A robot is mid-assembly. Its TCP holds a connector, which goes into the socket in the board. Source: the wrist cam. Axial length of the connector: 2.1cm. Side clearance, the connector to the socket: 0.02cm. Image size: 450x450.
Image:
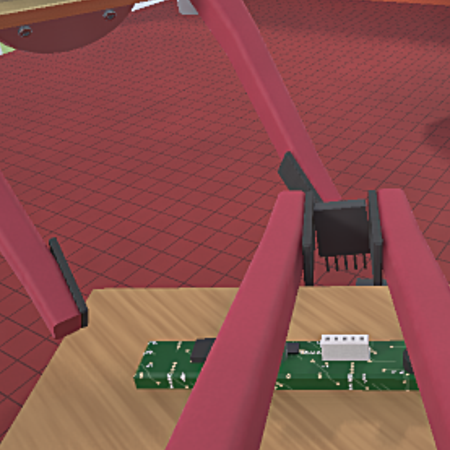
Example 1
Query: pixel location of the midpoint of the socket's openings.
[344, 338]

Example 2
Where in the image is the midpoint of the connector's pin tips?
[346, 269]

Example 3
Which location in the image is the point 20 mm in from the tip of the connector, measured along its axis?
[339, 207]

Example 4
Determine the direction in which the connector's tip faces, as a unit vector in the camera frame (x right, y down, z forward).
[0.12, 0.89, 0.44]

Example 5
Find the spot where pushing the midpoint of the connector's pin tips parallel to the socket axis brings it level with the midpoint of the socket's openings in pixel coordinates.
[351, 346]

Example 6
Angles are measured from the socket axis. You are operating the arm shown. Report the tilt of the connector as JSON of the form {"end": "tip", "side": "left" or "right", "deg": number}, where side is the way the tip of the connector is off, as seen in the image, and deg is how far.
{"end": "tip", "side": "right", "deg": 2.3}

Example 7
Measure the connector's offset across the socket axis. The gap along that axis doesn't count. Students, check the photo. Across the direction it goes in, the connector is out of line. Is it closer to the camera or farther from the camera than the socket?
Closer

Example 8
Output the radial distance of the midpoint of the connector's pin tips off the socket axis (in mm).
4.1 mm
